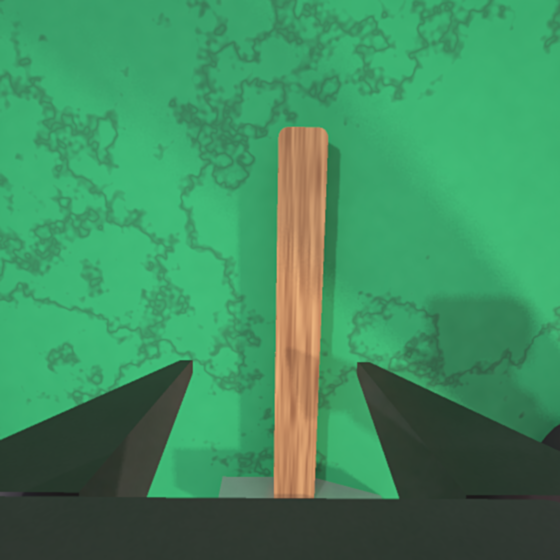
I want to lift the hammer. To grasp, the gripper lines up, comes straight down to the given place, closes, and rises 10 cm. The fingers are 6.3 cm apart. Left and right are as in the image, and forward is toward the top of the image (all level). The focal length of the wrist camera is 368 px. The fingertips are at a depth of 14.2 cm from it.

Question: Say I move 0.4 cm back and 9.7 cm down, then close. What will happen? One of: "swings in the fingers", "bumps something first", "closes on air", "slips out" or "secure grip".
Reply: swings in the fingers

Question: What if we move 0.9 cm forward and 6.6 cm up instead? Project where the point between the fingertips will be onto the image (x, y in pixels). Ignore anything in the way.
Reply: (273, 464)

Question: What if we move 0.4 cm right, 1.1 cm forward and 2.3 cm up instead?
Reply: (288, 364)
